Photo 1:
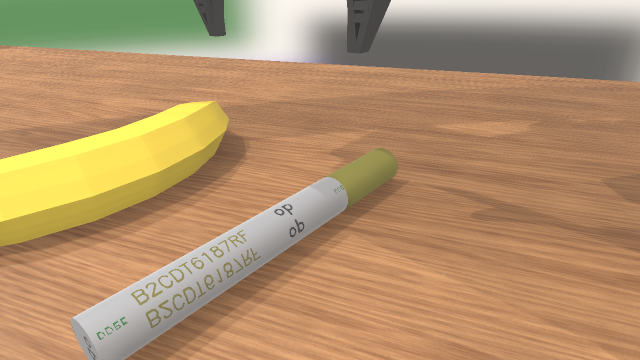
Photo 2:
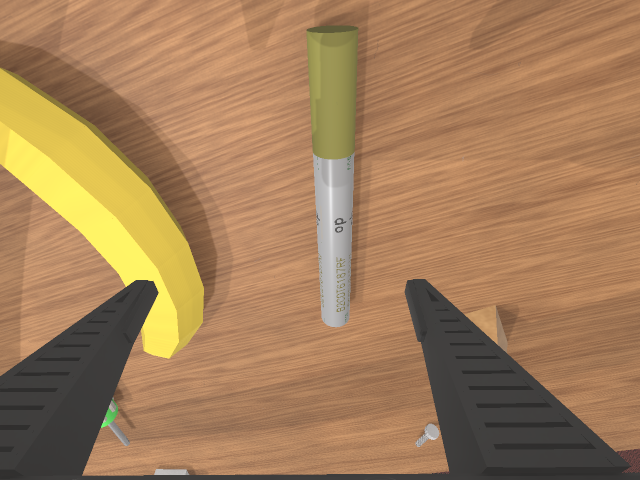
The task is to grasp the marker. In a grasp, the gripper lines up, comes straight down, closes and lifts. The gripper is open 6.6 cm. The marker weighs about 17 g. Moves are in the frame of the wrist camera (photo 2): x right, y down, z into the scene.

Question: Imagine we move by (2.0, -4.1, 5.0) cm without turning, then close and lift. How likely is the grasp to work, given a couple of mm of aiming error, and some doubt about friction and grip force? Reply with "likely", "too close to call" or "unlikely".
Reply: likely

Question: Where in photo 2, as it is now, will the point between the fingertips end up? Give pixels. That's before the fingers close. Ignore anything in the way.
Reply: (343, 169)

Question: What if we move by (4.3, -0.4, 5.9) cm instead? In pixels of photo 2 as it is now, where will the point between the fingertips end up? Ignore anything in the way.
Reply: (395, 259)
